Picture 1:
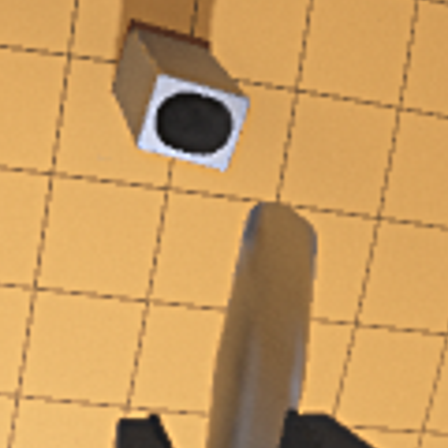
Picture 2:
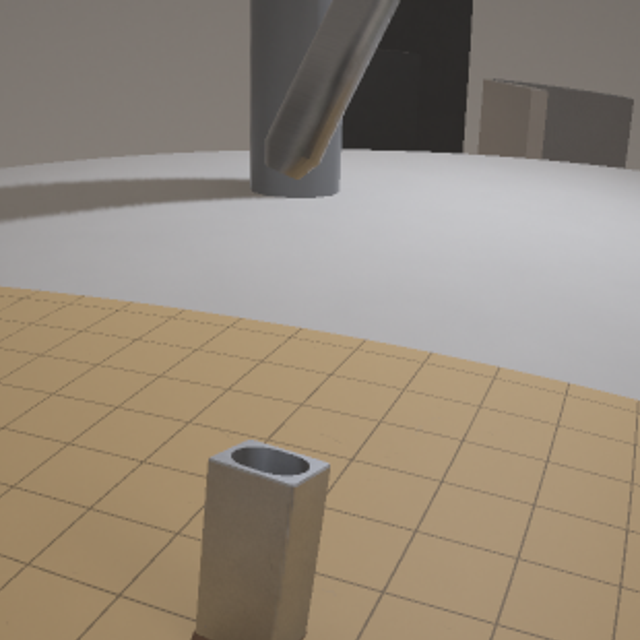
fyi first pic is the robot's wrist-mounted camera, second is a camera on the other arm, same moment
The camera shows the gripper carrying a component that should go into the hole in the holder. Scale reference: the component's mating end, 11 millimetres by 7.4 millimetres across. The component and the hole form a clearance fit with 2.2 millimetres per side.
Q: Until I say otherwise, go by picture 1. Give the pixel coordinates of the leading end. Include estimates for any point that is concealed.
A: (282, 219)
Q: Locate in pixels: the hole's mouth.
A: (194, 123)
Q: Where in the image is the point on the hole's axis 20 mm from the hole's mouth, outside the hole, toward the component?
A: (215, 159)
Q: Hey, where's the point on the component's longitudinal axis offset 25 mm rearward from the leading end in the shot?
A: (270, 307)
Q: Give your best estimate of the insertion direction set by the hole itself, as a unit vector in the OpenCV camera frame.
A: [0.03, -0.41, 0.91]
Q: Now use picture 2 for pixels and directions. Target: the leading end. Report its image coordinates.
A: (282, 172)
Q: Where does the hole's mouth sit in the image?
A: (270, 460)
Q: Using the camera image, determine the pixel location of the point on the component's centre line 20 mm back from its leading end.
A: (331, 68)
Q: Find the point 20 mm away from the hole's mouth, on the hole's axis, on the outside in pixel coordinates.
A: (281, 357)
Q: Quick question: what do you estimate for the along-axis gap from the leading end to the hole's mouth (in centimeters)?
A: 5.31 cm
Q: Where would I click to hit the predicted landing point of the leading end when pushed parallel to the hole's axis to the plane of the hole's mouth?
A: (251, 462)
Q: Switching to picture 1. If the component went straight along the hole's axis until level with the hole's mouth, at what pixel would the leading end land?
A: (209, 110)
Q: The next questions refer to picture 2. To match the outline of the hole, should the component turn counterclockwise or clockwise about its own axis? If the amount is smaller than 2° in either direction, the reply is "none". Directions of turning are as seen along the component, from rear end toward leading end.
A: counterclockwise
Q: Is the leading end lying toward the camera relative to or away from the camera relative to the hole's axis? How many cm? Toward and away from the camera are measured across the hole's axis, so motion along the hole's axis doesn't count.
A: toward, 0.19 cm
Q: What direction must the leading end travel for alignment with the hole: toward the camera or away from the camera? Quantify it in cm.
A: away, 0.19 cm
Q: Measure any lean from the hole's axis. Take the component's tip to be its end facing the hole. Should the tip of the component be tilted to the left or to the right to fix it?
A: The tip should be tilted to the right.
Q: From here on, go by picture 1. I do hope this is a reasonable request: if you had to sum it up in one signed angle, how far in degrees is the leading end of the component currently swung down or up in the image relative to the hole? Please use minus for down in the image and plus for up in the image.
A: +4°
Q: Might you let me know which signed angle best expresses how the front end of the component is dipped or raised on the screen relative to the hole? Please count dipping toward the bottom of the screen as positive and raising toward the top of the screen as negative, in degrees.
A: -4°
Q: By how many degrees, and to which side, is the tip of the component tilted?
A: 18° to the right
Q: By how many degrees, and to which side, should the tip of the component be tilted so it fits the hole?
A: 18° to the left
